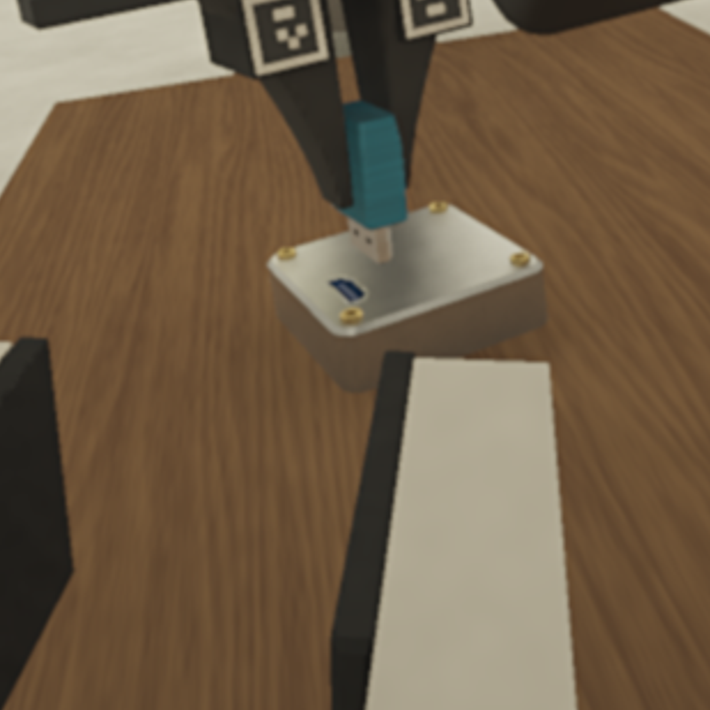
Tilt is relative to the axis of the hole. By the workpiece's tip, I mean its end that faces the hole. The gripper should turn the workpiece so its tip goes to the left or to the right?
So the tip goes to the right.

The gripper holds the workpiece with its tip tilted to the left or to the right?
The tip is tilted to the left.

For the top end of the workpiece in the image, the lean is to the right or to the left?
right

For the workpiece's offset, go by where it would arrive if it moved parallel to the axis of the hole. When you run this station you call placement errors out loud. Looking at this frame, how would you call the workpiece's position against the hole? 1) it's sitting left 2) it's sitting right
2

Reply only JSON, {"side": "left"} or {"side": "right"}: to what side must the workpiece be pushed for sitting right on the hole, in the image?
{"side": "left"}

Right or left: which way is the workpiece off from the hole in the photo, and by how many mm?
Right, 7.0 mm

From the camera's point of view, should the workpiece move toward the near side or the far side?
Toward the far side.

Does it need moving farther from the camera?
Yes.
